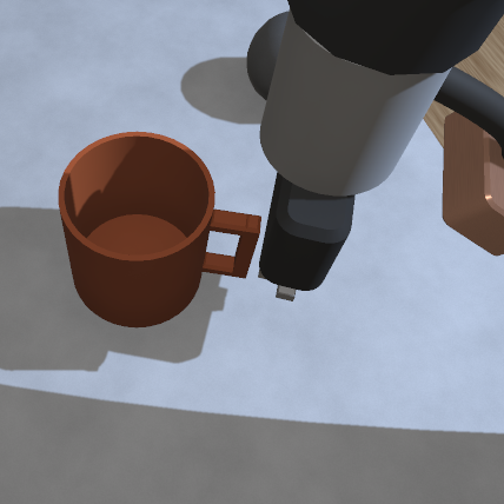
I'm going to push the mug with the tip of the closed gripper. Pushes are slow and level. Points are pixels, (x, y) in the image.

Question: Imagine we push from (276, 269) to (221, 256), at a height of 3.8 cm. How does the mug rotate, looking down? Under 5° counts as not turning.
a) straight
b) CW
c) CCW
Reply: a
